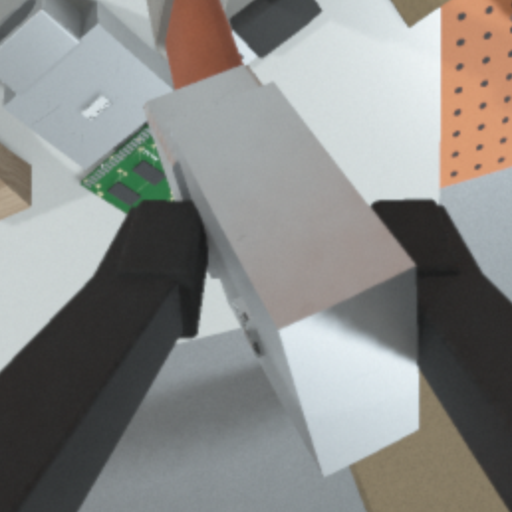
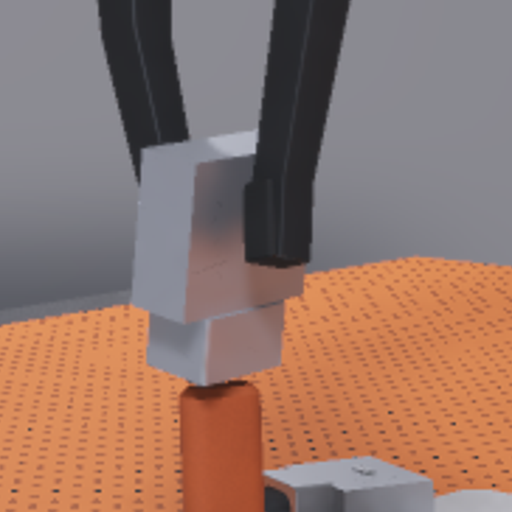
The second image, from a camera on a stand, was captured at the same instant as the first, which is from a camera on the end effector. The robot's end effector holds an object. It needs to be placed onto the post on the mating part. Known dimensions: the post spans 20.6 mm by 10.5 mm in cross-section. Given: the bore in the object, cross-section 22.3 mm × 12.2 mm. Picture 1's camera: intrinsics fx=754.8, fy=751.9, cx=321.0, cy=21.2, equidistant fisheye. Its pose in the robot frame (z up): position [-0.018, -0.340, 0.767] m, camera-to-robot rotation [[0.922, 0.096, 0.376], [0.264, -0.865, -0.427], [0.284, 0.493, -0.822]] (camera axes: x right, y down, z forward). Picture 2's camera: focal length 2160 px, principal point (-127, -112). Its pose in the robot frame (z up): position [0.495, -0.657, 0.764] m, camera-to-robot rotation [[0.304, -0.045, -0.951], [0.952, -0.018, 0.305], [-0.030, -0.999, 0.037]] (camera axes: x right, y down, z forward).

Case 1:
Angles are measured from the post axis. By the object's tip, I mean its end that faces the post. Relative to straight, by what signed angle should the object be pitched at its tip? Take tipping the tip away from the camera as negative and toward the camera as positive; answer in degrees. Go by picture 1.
-2°
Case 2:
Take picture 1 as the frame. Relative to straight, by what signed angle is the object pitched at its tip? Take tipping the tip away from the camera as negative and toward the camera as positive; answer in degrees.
+2°
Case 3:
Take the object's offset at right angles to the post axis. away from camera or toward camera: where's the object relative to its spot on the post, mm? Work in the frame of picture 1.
toward camera, 1.1 mm
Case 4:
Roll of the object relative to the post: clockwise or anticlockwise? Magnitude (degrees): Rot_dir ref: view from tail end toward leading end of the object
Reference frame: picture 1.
anticlockwise, 23 degrees
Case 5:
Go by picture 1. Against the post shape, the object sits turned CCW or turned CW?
CCW
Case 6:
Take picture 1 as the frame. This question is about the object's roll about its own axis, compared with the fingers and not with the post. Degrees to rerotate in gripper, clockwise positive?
+8°
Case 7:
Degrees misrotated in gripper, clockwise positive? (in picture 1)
-8°
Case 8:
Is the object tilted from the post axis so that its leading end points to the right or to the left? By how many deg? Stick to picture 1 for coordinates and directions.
left, 10 degrees
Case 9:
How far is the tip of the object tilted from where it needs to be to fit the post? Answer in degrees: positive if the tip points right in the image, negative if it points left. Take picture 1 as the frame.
-10°
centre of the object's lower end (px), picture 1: (212, 145)
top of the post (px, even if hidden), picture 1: (223, 131)
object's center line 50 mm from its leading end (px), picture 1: (345, 364)
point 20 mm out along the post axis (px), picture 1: (246, 206)
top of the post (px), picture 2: (219, 384)
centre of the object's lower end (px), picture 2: (213, 365)
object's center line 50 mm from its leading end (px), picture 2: (229, 164)
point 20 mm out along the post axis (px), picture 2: (216, 302)
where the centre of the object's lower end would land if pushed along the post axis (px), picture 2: (214, 383)
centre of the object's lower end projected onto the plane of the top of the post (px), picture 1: (208, 130)
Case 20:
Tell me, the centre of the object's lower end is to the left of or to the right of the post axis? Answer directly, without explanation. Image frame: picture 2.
left
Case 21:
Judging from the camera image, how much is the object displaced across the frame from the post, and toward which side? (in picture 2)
1.3 mm toward the left
